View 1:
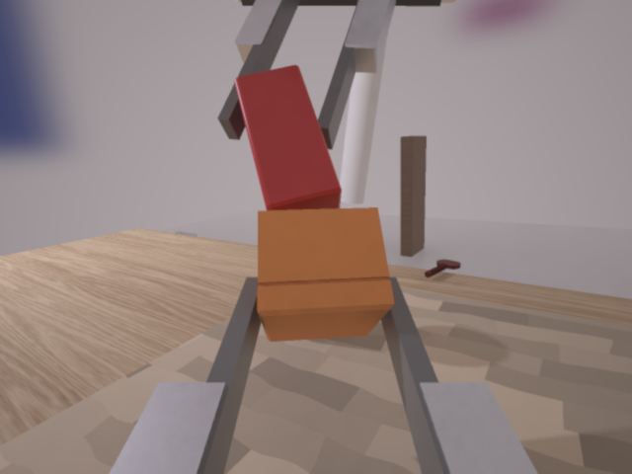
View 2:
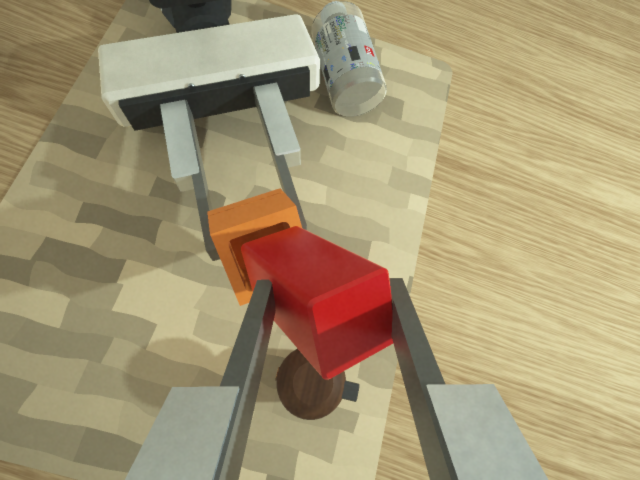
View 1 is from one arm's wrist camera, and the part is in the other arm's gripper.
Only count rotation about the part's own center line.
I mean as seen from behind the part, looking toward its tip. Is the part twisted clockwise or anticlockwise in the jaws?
Anticlockwise
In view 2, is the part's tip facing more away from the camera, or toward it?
Away
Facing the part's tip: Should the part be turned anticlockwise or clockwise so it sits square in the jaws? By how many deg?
Anticlockwise, 10°
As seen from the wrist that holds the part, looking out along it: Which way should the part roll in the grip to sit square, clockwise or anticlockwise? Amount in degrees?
Clockwise, 10°
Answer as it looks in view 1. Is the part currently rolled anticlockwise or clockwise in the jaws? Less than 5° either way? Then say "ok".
Clockwise
